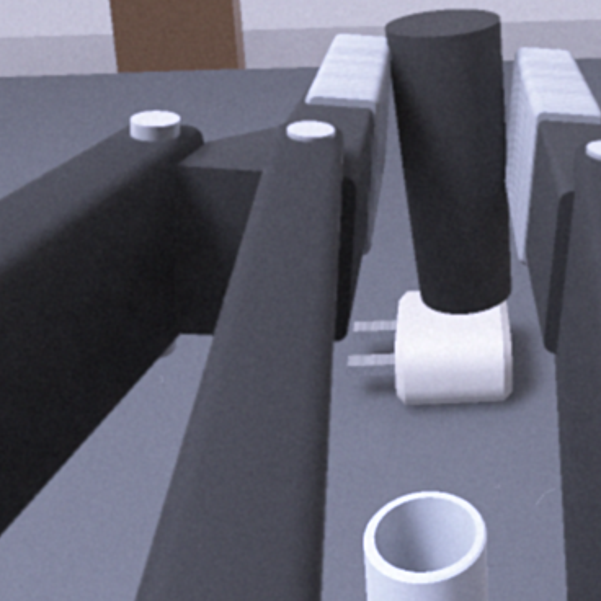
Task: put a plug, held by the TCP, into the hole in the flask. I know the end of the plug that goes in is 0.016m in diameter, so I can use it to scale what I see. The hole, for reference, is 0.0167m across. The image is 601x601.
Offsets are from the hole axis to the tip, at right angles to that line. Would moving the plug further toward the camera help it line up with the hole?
Yes
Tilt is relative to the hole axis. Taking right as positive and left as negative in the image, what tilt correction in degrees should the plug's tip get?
-3°
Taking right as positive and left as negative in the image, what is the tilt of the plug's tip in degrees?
3°
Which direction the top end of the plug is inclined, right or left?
It is inclined to the left.
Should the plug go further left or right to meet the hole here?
left
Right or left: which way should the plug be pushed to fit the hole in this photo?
It should be pushed to the left.
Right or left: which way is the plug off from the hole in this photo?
It's off to the right.
